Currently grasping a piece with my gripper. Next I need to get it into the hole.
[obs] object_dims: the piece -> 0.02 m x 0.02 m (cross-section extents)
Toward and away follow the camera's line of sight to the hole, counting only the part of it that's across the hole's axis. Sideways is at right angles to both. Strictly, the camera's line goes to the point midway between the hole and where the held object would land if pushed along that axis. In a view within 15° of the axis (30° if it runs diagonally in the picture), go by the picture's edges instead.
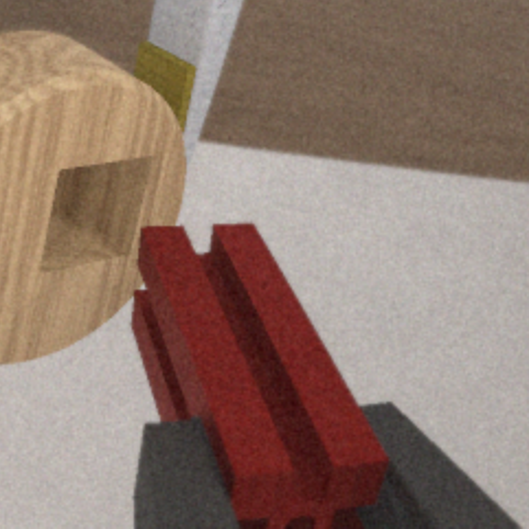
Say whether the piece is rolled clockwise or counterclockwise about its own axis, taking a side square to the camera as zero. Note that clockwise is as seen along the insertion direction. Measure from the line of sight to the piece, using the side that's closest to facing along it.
Clockwise

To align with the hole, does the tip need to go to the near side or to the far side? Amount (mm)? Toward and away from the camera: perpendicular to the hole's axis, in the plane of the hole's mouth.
9.4 mm to the near side

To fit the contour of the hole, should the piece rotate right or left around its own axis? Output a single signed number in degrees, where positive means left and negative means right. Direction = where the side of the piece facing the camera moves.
-6.8

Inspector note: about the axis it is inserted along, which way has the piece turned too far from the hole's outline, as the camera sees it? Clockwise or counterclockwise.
counterclockwise

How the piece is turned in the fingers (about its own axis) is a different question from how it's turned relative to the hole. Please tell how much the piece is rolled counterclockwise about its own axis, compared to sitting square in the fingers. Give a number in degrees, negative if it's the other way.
0.0

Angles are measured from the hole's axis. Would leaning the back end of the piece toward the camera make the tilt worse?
Yes

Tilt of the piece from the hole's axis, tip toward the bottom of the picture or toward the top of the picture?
Up

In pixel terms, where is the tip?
(191,275)

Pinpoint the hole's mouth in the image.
(96,214)

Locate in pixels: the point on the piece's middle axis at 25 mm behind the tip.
(227,356)

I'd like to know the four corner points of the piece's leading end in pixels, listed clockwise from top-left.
(140,226), (253,222), (238,319), (130,325)

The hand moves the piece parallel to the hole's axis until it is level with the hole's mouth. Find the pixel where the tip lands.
(129,226)
